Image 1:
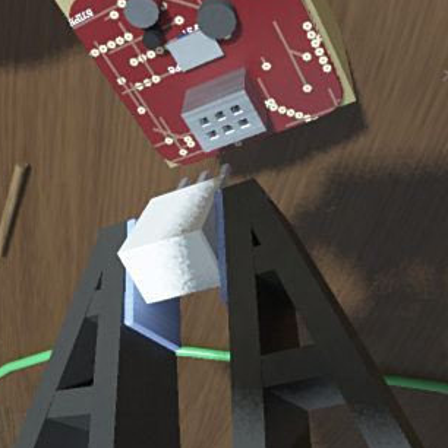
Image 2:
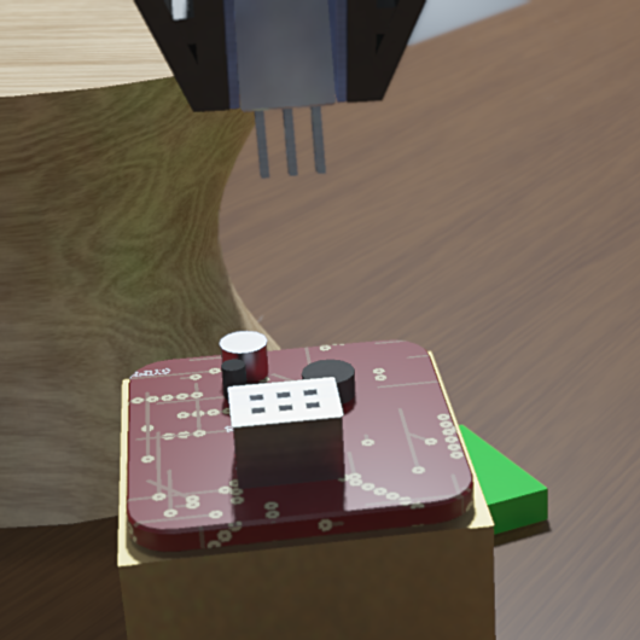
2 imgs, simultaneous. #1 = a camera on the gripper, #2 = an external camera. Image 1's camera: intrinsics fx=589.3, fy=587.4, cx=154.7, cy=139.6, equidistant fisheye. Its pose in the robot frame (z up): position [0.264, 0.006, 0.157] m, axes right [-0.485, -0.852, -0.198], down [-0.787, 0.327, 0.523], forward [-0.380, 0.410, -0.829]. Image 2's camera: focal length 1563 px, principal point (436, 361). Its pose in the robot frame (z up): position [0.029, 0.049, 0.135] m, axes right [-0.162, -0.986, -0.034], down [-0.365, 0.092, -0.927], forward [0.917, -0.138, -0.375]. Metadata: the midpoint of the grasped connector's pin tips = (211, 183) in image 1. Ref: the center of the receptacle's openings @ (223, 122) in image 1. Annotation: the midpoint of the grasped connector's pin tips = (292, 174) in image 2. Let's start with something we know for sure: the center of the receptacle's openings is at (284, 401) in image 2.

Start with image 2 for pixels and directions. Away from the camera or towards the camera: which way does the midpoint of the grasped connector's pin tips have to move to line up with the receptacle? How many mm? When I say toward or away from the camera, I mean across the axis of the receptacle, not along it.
Towards, 7.6 mm
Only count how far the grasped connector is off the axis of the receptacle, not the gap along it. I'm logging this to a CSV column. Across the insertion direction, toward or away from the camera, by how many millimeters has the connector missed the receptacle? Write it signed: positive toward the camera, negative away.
-7.6
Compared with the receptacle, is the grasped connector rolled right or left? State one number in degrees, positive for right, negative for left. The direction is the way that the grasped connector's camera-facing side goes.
0
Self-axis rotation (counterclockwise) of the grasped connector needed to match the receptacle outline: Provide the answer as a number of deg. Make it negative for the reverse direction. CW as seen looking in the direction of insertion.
0
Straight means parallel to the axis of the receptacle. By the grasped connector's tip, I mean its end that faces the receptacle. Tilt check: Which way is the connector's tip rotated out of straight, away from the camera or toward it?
The tip is rotated 15° toward the camera.
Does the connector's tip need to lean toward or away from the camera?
It needs to lean away from the camera.
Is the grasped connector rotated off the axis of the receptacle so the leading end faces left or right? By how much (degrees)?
Right, 1°
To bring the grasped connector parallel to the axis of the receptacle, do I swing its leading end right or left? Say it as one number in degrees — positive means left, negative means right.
+1
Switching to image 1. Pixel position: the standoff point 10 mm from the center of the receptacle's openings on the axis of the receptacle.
(220, 153)
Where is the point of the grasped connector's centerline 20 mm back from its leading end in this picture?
(178, 255)
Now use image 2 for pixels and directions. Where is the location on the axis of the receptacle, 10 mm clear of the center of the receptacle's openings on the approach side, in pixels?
(279, 331)
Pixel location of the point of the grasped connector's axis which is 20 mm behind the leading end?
(278, 11)
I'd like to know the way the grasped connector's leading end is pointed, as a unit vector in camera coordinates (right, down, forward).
[0.07, 0.97, 0.21]
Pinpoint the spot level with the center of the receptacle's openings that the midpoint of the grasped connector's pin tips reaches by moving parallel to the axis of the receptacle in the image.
(305, 372)
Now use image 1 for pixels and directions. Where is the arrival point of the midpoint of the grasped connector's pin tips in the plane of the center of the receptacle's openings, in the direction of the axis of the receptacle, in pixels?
(222, 87)
